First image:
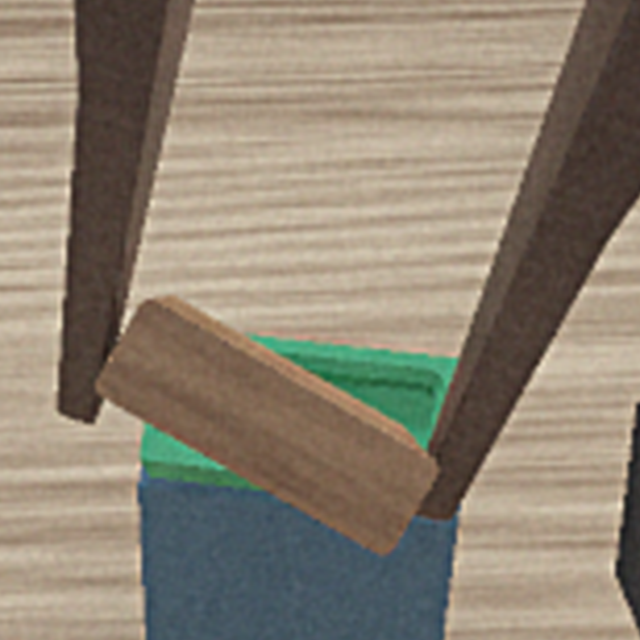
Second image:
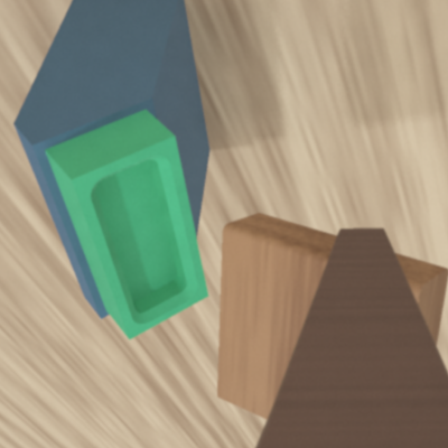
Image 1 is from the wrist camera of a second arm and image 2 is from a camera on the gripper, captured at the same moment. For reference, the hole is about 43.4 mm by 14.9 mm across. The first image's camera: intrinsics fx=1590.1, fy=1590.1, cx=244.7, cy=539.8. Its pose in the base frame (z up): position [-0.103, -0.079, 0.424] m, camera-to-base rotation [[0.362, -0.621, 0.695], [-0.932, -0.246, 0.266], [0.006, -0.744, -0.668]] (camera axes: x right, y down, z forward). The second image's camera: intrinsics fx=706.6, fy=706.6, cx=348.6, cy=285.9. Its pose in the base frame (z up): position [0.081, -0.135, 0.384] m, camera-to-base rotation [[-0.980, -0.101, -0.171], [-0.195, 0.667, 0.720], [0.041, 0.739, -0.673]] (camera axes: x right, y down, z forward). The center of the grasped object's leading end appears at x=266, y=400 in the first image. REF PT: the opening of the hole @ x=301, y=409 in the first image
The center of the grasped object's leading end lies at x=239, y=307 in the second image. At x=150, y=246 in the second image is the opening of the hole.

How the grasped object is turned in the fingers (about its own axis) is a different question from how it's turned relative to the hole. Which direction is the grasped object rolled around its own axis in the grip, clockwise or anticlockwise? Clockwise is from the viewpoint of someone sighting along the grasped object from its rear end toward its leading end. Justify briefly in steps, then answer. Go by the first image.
Across its leading end, its midline runs from x=144, y=330 to x=387, y=469
Square in the fingers, that would run from x=131, y=362 to x=400, y=437
So it's rolled about 14° clockwise
Answer: clockwise
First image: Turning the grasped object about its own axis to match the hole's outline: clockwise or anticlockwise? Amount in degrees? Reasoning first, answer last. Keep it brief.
Across its leading end, its midline runs from x=144, y=330 to x=387, y=469
Matched to the hole, that would run from x=127, y=382 to x=405, y=418
So it's rolled about 22° clockwise
Answer: 22 degrees anticlockwise
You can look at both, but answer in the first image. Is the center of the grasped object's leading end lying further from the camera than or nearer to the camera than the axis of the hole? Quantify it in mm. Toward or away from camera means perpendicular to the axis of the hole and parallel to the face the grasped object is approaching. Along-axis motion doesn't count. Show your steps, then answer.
The first image: leading end at x=266, y=400, hole at x=301, y=409
The second image: leading end at x=239, y=307, hole at x=150, y=246
Let g be the gap along the axis, d the offset away from the first image's camera, and s the offset to the right in the first image
s ≈ -5.0 mm
In the first image it looks 2.6 mm out along the axis: 0.28 g + 0.96 d + 0.03 s = 2.6
In the second image it looks 22.6 mm out along the axis: 0.71 g + 0.05 d - 0.7 s = 22.6
Solving: g = 27.3 mm, d = -5.1 mm
Answer: 5.1 mm nearer
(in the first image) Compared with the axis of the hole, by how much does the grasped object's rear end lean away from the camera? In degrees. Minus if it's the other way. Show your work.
Leading end at x=266, y=400
30 mm back along its center line: x=267, y=417
If it were straight, that would be at x=246, y=336
The difference has a component of 79.7 px nearer to the camera
At about 7.25 px/mm, that's 79.7 / 7.25 = 11.0 mm
Its rear end leans asin(11.0 / 30) = 22° that way, so its leading end points further from the camera
Answer: -22
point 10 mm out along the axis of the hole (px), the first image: x=297, y=391
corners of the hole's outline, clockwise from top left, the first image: x=181, y=352, x=436, y=381, x=425, y=467, x=168, y=436
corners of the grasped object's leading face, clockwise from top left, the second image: x=222, y=224, x=262, y=211, x=253, y=376, x=216, y=400
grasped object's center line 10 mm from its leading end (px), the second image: x=275, y=321
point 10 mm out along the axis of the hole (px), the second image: x=171, y=270
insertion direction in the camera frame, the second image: [-0.64, -0.57, 0.52]
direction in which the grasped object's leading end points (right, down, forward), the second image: [-0.85, -0.28, 0.44]
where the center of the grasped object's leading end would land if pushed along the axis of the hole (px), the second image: x=177, y=241
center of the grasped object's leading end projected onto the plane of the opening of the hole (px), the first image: x=281, y=446
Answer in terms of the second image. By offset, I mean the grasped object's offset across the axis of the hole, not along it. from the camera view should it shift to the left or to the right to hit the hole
to the left
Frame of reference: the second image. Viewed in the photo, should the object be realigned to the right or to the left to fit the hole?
Left
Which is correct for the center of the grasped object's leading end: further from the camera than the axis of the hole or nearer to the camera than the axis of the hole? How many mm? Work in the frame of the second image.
4.7 mm further
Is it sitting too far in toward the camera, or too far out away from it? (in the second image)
Too far out away from it
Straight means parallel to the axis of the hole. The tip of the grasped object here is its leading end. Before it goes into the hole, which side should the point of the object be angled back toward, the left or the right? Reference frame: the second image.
It should be angled back toward the right.
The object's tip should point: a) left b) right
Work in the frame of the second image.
b
